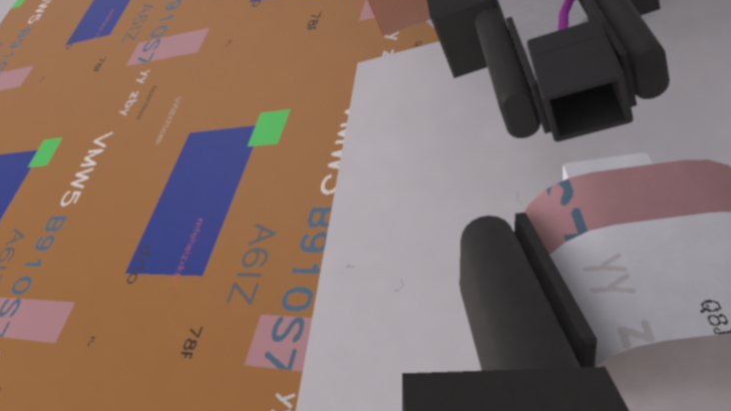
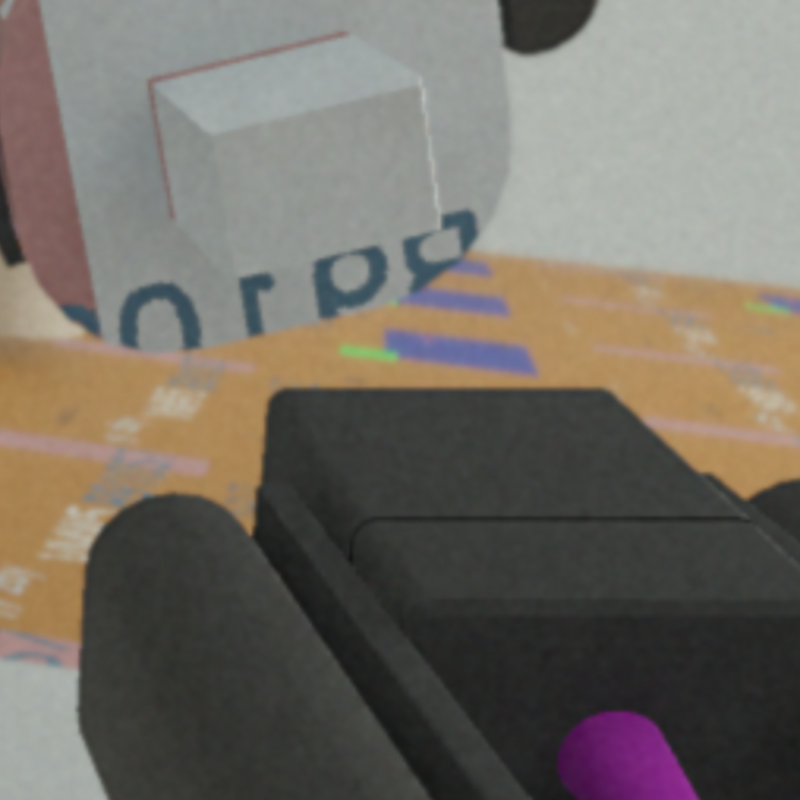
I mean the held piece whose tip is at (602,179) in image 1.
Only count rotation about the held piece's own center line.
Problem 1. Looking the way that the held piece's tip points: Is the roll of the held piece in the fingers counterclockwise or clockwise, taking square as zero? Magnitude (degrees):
counterclockwise, 8.3°
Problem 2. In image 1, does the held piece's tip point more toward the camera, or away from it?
away
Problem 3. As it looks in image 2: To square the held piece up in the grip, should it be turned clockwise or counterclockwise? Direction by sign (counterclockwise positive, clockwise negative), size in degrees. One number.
8.3
